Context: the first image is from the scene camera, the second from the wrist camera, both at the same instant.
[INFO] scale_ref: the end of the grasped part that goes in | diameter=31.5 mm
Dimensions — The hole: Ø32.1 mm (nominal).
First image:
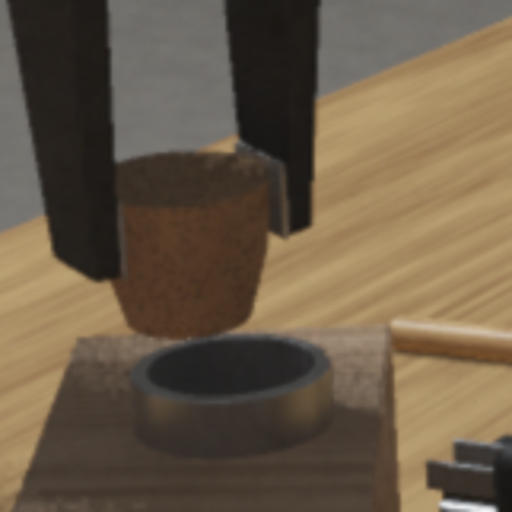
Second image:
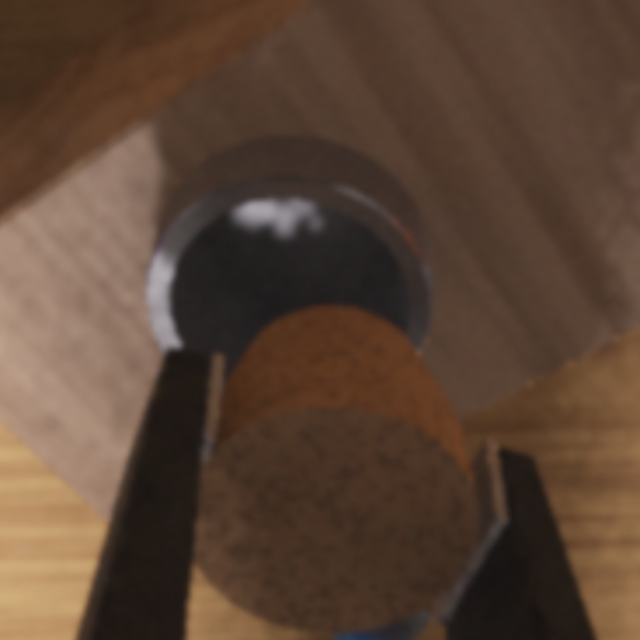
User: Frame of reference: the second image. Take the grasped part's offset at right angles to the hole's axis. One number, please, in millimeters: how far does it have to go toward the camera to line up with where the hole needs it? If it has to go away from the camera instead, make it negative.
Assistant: +3.8 mm

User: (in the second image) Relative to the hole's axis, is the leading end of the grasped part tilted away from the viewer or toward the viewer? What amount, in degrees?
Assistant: away, 1°

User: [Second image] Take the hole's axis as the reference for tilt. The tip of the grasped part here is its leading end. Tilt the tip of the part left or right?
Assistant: Right

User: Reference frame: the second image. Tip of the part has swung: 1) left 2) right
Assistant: 1
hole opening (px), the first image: (231, 366)
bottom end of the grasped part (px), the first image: (189, 316)
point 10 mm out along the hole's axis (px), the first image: (227, 318)
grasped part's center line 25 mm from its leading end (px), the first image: (180, 194)
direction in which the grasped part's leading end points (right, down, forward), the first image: [-0.02, 0.94, 0.33]
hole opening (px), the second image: (288, 308)
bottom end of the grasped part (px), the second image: (331, 385)
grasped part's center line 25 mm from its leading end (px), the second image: (331, 509)
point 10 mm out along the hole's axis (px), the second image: (284, 351)
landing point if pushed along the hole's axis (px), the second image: (334, 335)
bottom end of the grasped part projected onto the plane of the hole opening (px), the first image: (193, 372)

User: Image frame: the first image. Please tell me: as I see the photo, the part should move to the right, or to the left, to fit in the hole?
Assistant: To the right
